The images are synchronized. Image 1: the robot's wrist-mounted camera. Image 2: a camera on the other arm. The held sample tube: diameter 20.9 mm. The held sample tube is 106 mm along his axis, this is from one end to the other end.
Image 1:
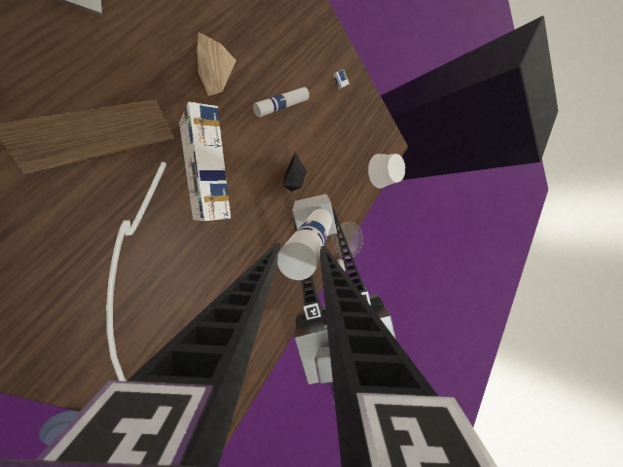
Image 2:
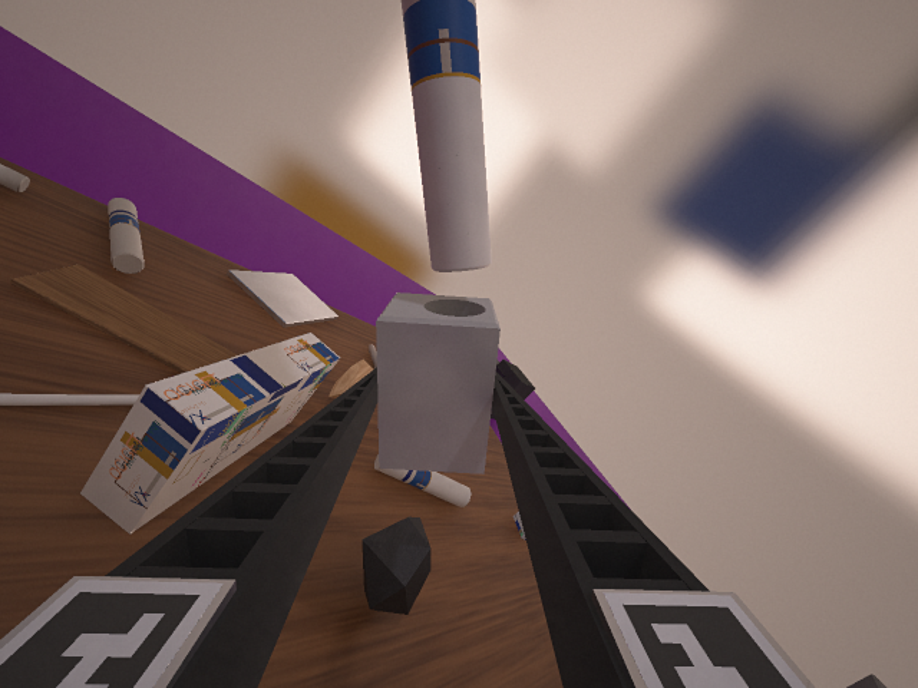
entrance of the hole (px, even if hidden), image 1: [319, 221]
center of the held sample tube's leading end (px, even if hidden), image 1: [320, 219]
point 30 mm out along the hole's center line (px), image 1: [321, 229]
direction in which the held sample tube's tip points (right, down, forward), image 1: [0.15, -0.26, 0.95]
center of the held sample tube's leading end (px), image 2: [461, 268]
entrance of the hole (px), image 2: [454, 307]
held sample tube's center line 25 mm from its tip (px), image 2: [454, 190]
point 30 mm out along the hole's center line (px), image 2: [460, 216]
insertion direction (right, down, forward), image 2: [-0.06, 0.93, 0.37]
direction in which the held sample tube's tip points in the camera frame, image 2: [0.09, 0.95, 0.31]
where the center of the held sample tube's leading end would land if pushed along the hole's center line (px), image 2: [459, 304]
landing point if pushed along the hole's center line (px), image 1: [320, 216]
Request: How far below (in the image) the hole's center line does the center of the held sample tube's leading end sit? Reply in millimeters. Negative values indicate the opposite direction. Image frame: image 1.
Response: -5
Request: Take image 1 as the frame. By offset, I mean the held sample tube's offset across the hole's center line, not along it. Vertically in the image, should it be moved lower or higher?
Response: Lower
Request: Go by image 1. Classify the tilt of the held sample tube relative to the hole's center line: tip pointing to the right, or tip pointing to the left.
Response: right
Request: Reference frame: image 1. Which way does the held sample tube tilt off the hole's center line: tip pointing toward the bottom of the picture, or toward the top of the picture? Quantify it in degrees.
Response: 1° down
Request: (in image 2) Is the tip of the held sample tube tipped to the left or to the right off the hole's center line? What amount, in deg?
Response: 9° right
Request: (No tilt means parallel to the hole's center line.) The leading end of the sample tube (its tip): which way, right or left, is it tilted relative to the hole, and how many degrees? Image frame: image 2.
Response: Right, 9°
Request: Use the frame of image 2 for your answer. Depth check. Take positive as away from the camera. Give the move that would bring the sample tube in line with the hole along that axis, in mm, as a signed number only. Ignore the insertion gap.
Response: -5
